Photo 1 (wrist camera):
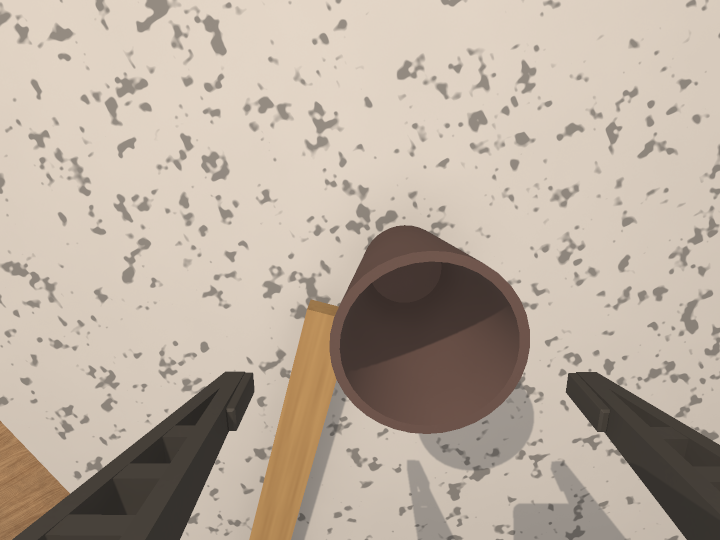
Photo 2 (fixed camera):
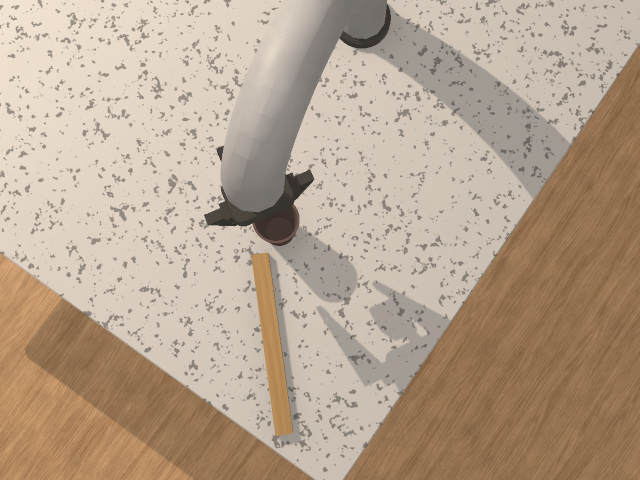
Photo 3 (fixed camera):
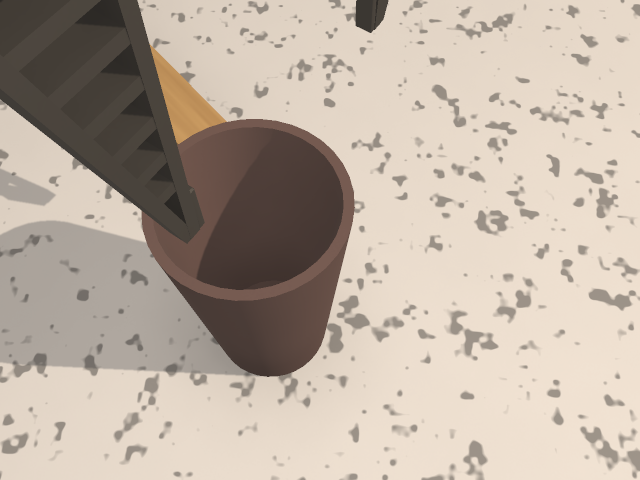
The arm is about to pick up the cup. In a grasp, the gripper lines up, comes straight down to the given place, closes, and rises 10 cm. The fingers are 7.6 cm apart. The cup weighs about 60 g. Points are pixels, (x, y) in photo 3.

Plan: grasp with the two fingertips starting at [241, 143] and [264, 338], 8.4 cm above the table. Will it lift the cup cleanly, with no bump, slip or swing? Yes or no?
Yes
